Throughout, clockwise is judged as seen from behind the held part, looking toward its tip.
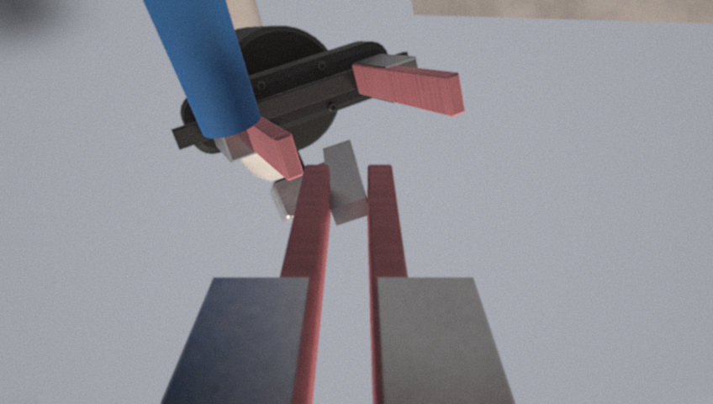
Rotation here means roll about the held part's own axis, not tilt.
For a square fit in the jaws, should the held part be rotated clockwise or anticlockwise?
Clockwise
